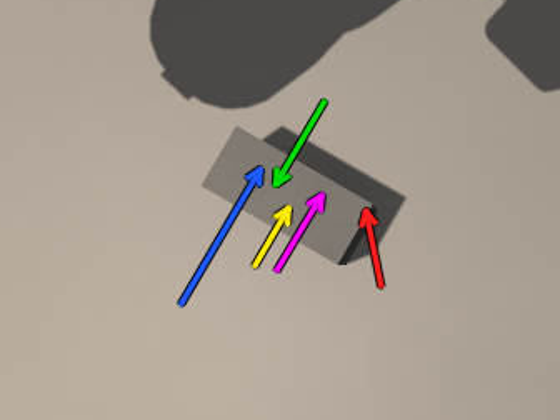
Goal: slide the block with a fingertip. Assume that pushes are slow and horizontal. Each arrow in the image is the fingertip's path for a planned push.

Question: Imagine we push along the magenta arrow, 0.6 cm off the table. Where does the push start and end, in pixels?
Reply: From [277, 270] to [321, 195]

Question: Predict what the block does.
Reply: It slides, and turns counterclockwise by about 55° (seen from above).
